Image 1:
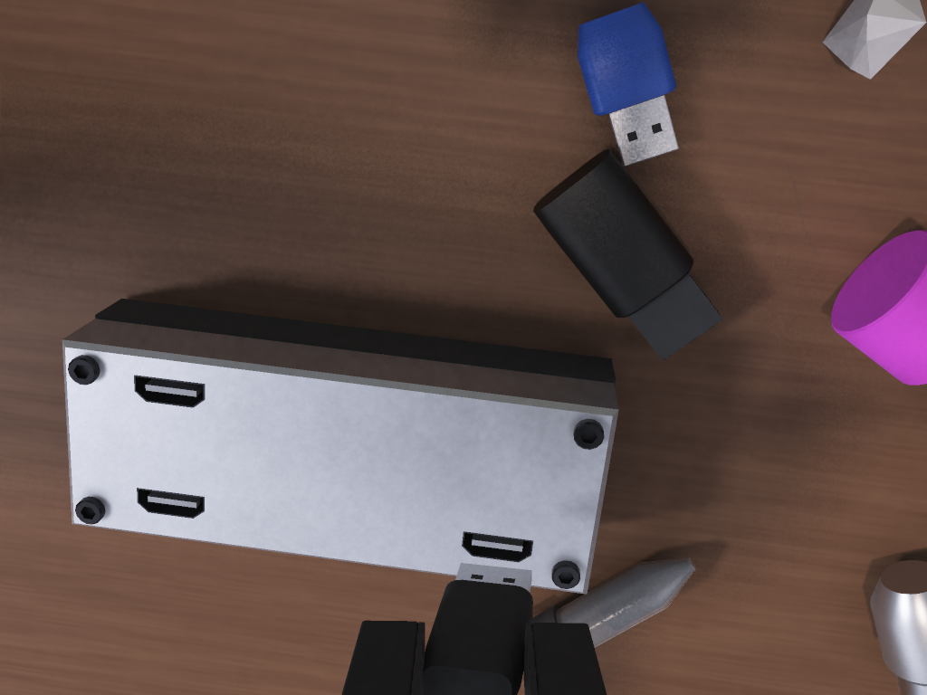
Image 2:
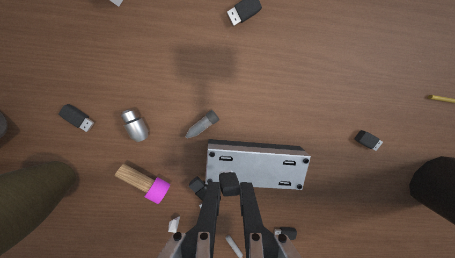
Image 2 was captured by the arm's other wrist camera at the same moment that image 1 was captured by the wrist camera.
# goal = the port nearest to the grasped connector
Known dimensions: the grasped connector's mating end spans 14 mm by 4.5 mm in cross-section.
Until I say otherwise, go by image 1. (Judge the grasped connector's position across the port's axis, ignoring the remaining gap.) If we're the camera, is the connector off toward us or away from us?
toward us

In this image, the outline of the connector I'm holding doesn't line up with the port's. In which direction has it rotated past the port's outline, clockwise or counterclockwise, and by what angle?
Counterclockwise, 5.7°.

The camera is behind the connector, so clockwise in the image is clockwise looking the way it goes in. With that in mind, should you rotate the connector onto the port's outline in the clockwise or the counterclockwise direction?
Rotate it in the clockwise direction.

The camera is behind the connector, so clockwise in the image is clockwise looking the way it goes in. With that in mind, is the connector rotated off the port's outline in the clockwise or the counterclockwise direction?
It's rotated off in the counterclockwise direction.

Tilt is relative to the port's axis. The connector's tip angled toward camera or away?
toward

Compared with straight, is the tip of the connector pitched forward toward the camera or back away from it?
The tip is pitched forward toward the camera.

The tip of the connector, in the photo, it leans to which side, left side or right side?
right

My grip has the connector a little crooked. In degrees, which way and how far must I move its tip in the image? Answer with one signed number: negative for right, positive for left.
5.4°

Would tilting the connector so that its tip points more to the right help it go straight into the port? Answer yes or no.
no
